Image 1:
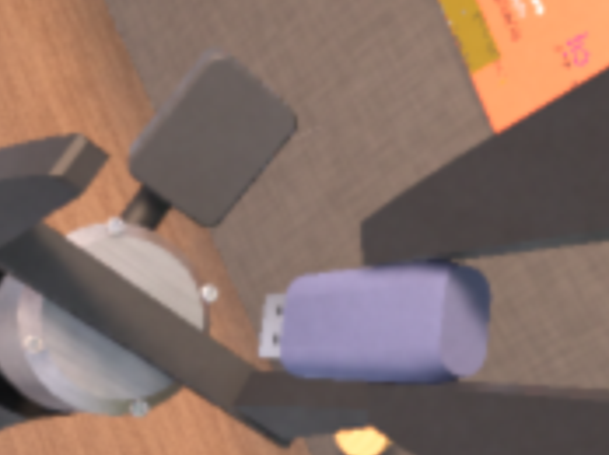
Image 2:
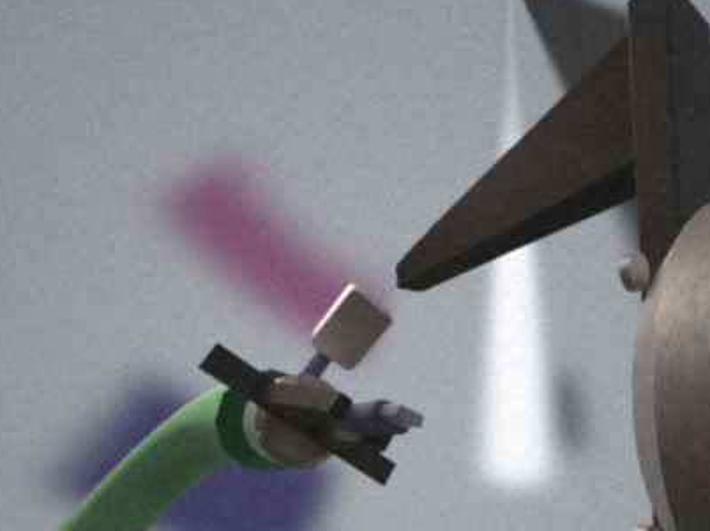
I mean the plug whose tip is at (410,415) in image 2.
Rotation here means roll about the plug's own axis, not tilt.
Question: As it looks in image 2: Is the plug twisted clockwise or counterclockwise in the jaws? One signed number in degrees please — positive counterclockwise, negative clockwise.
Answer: 10
